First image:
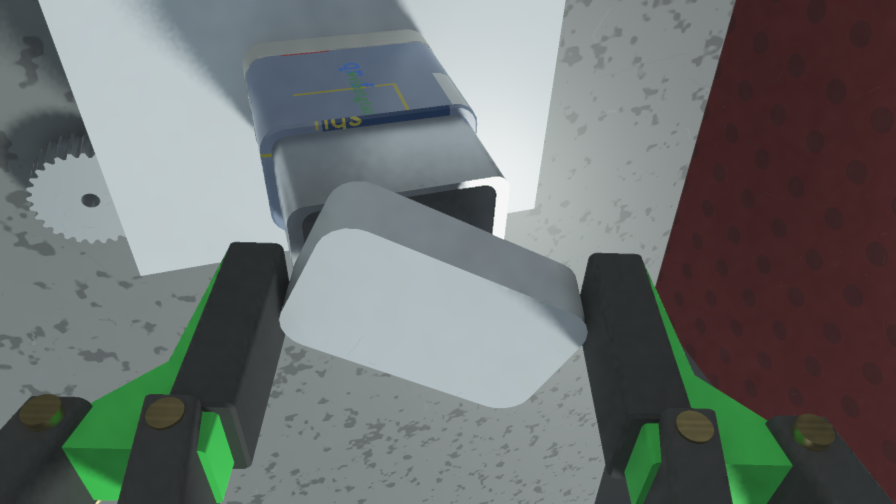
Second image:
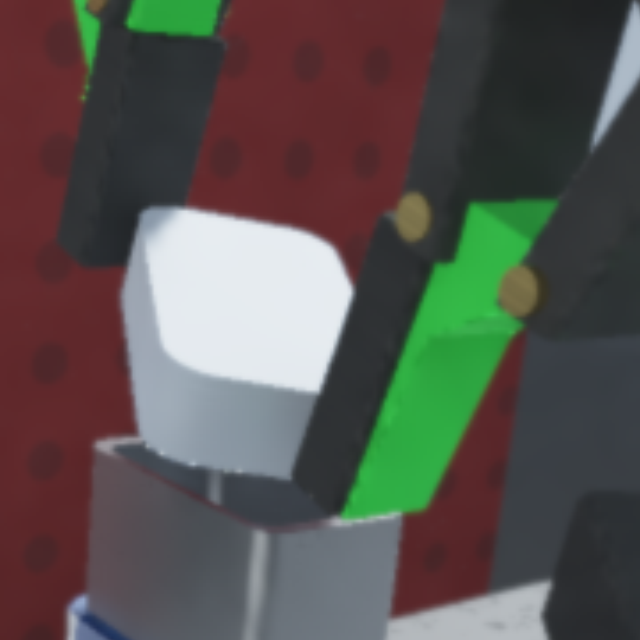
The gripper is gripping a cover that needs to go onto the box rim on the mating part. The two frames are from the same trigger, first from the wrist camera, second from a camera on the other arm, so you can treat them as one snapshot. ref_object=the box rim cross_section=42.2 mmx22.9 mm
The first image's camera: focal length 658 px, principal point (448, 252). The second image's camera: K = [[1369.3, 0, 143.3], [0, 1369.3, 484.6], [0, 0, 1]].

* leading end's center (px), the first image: (435, 279)
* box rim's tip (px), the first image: (403, 240)
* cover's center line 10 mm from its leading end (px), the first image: (434, 320)
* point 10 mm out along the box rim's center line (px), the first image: (417, 274)
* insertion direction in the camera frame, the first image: [-0.30, -0.63, 0.71]
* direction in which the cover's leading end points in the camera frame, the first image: [0.01, -0.65, 0.76]
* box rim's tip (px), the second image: (240, 475)
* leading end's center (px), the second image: (232, 377)
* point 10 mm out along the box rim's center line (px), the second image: (246, 402)
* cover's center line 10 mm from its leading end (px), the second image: (252, 309)
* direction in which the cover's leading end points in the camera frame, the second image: [-0.22, 0.82, 0.53]
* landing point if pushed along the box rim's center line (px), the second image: (224, 470)
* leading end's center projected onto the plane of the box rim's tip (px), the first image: (416, 234)

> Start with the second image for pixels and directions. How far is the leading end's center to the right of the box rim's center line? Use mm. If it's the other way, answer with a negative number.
-2

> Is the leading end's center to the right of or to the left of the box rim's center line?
left

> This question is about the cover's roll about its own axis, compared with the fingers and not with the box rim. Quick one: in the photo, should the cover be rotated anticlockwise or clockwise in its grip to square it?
It should be rotated anticlockwise in its grip.

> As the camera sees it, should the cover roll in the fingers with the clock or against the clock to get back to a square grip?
against the clock

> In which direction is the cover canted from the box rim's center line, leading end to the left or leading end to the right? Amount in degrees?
left, 11°

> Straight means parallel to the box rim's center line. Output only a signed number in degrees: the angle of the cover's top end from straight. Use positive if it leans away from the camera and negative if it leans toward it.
-15

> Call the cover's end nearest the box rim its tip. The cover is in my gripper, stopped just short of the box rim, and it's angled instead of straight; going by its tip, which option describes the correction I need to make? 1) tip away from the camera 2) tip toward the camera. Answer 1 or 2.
2

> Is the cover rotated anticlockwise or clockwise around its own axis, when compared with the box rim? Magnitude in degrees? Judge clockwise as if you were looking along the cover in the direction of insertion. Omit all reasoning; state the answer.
clockwise, 26°

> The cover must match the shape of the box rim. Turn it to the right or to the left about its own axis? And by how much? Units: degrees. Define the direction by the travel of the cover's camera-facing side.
right, 26°

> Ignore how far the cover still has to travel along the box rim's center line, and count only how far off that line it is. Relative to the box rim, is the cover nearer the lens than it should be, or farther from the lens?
Farther

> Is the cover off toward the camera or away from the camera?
away from the camera
